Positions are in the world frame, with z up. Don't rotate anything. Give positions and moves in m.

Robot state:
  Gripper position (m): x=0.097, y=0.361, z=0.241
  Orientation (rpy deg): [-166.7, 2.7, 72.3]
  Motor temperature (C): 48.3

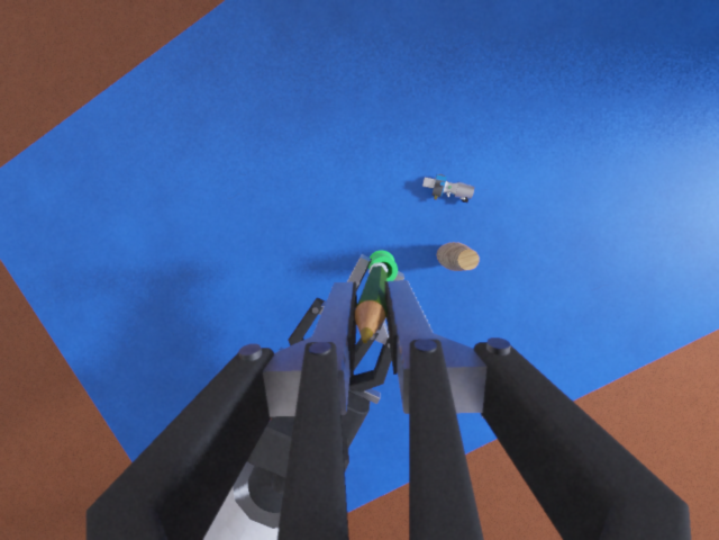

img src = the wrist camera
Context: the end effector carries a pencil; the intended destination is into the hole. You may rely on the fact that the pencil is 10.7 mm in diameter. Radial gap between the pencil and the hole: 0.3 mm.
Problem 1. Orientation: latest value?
[-166.7, 2.7, 72.3]

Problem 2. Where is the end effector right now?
x=0.097, y=0.361, z=0.241

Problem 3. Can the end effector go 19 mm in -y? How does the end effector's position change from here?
x=0.000, y=-0.019, z=0.000
